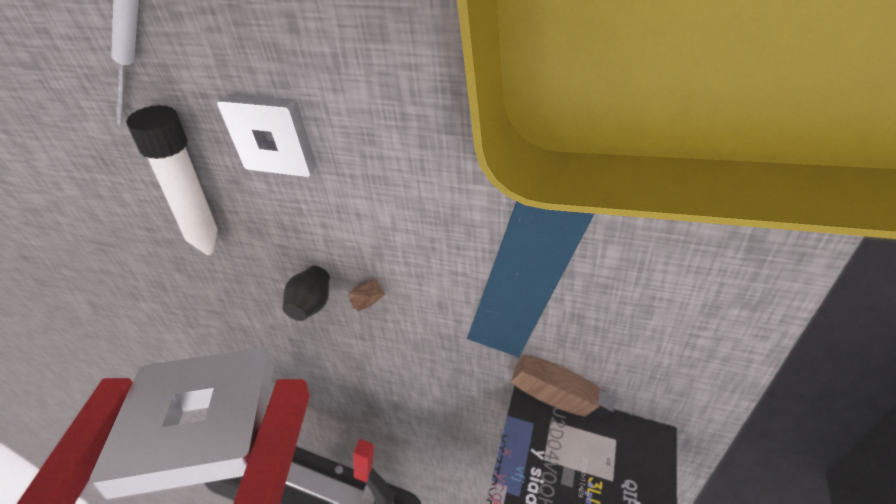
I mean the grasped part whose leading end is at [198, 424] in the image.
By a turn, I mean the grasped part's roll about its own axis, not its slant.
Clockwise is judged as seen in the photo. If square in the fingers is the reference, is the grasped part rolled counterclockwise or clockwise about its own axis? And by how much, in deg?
9° counterclockwise
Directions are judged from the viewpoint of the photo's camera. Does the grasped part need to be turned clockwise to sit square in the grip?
Yes
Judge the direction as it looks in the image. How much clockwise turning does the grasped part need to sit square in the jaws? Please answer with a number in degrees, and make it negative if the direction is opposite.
9
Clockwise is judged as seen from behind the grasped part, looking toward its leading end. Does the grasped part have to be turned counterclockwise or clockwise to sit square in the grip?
Clockwise
